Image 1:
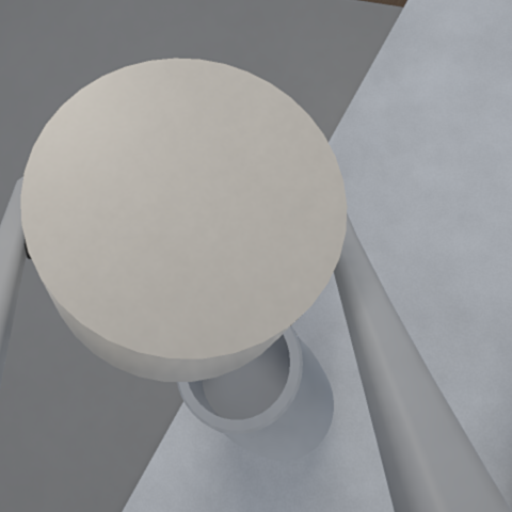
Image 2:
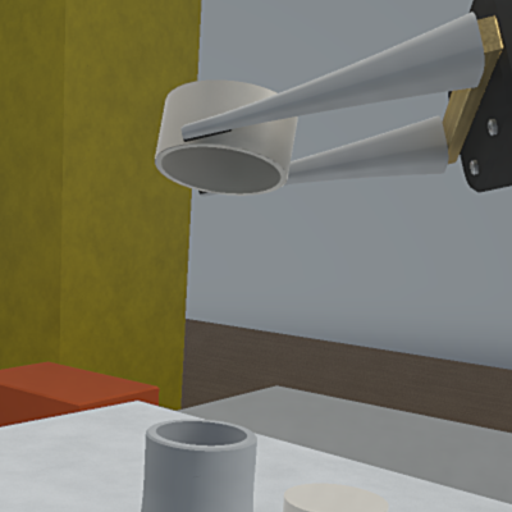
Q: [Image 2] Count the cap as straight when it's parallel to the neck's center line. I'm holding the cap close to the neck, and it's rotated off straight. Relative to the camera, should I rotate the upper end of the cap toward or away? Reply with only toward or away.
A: toward

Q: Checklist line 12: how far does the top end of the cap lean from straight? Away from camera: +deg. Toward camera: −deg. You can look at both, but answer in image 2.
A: 21°

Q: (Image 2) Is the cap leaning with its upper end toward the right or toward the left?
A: Its upper end is leaning toward the right.

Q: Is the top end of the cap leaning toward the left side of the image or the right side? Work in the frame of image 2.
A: Right side

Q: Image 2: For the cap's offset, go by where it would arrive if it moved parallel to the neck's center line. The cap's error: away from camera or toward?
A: Away from the camera.

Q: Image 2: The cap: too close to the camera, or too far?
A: Too far

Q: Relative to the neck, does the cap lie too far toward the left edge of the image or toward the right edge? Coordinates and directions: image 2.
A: It lies too far toward the right edge.

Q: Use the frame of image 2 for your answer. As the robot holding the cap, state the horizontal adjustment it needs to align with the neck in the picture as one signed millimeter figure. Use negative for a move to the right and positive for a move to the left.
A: +1 mm
